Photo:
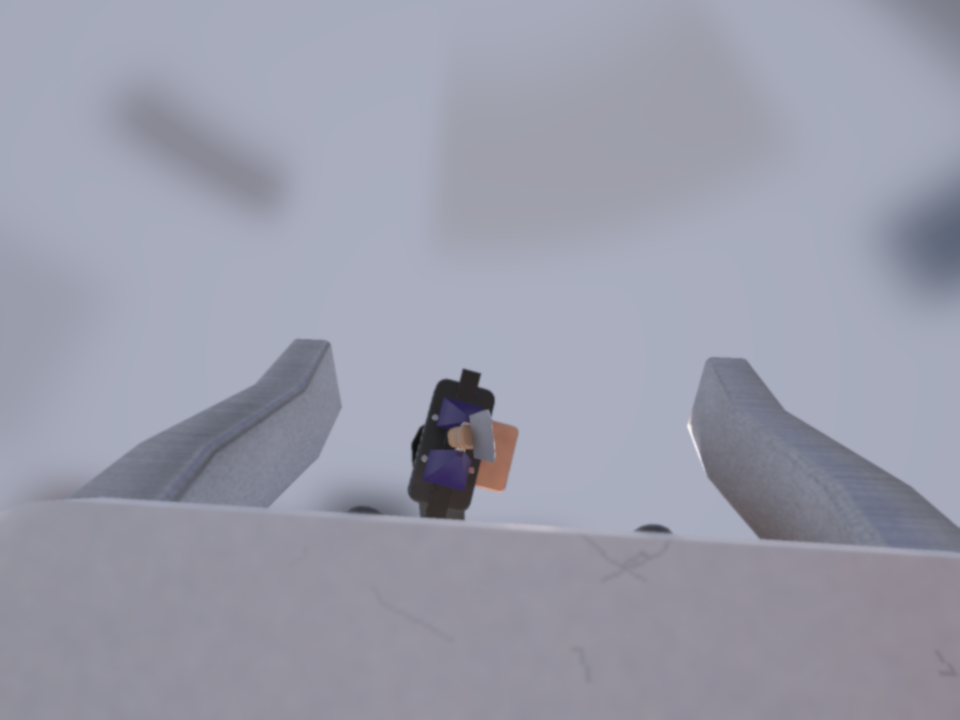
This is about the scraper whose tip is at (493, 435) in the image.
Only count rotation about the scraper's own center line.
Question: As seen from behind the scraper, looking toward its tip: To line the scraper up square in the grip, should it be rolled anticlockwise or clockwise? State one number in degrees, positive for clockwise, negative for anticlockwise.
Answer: -21.0

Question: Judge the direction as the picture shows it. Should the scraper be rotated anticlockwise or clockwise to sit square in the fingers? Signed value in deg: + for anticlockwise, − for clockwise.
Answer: -21.0

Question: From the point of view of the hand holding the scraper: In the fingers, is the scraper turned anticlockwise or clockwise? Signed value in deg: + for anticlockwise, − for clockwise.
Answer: -21.0
